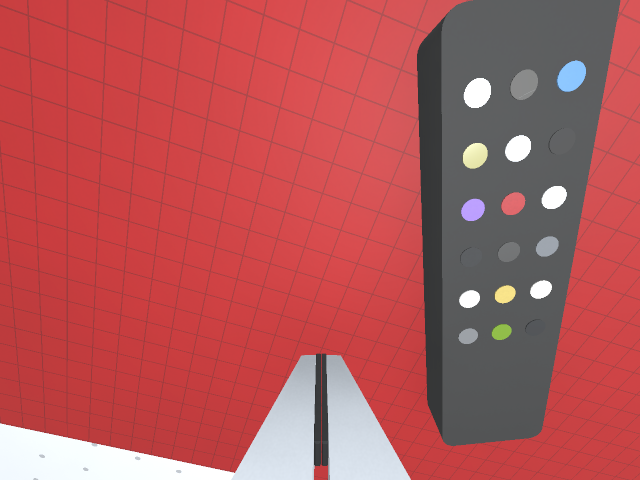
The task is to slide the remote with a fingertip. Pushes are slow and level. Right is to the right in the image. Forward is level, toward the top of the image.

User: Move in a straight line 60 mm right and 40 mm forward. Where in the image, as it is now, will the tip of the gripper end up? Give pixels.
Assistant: [486, 277]

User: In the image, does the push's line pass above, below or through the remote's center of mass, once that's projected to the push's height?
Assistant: Through it

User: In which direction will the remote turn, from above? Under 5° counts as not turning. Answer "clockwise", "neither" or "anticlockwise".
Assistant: neither
